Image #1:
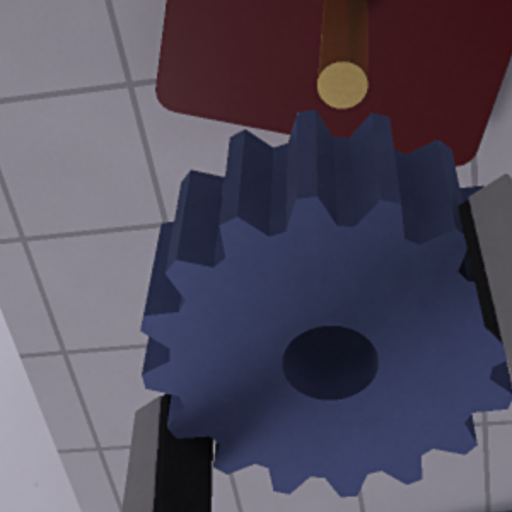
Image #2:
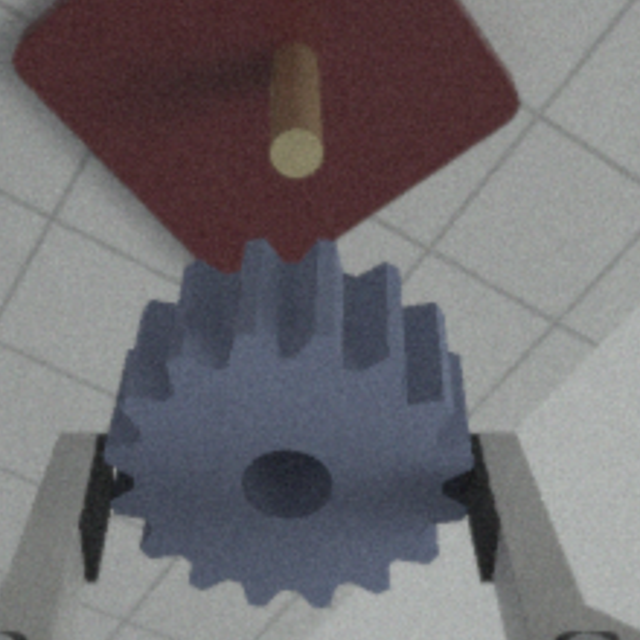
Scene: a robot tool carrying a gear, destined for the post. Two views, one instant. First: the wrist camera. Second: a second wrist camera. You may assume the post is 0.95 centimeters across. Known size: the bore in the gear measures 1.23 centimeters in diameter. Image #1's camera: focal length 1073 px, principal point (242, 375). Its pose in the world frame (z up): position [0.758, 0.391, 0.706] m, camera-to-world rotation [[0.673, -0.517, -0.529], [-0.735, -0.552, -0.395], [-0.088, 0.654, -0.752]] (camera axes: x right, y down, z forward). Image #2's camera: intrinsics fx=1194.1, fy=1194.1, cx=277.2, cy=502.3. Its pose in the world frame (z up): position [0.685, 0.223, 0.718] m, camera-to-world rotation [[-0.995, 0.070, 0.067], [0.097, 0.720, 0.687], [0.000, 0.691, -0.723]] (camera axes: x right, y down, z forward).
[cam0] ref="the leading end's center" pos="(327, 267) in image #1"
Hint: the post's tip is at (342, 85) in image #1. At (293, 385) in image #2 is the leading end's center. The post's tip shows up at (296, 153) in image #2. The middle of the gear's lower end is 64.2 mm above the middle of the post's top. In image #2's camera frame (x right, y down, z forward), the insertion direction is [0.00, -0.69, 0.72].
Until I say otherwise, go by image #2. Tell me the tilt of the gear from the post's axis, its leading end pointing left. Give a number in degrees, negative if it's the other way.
-3

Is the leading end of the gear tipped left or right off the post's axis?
Right

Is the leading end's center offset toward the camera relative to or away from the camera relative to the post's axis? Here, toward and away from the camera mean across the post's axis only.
Away

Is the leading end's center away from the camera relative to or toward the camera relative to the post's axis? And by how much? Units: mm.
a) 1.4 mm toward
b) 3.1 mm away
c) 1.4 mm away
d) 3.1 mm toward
b
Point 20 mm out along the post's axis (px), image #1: (340, 137)
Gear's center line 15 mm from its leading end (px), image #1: (329, 331)
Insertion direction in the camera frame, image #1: [0.09, -0.65, 0.75]
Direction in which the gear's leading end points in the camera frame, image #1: [0.04, -0.64, 0.77]
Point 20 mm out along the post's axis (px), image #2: (297, 210)
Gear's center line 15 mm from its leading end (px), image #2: (289, 452)
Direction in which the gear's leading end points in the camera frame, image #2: [0.05, -0.68, 0.73]
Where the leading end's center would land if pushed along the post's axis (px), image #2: (289, 169)
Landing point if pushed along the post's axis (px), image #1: (337, 69)

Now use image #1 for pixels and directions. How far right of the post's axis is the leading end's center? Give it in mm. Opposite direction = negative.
-1.1
